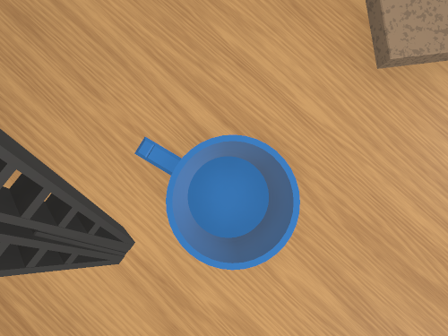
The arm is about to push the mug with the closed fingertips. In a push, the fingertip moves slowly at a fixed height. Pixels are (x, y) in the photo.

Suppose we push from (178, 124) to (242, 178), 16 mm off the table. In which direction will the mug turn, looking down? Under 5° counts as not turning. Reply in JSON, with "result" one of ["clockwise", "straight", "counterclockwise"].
{"result": "clockwise"}
